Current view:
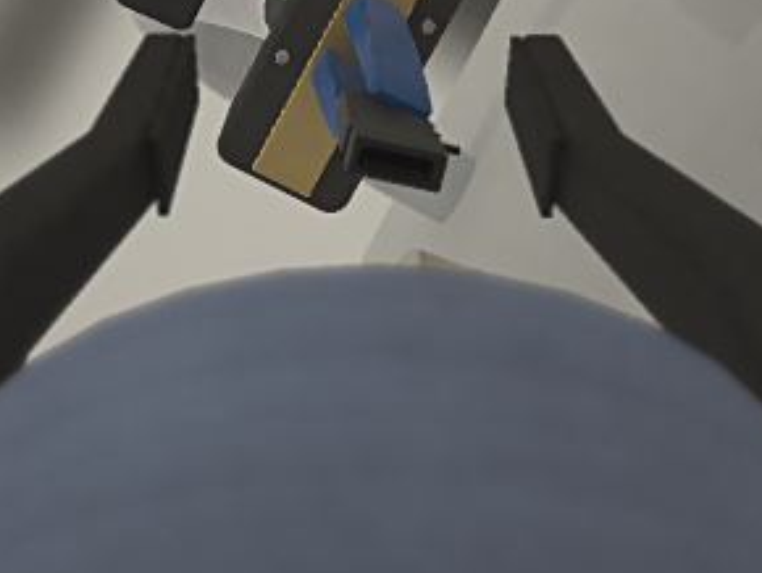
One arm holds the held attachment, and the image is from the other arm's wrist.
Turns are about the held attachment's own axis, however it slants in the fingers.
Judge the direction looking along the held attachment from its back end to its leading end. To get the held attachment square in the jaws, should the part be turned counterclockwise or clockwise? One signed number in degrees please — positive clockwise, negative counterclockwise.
-15.0

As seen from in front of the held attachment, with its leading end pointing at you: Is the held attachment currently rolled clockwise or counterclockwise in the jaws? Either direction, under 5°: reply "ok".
counterclockwise

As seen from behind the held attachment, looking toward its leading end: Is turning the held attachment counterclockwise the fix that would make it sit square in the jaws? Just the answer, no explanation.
yes
